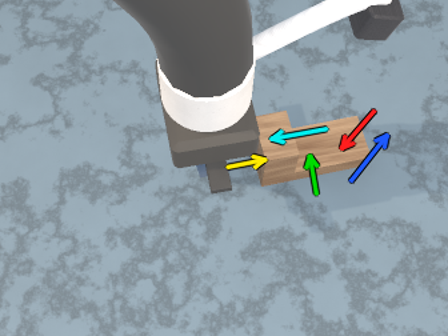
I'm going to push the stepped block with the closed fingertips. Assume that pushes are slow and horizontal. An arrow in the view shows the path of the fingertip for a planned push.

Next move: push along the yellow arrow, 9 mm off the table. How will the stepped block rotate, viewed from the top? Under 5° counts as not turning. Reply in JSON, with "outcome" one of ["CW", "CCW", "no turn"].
{"outcome": "no turn"}
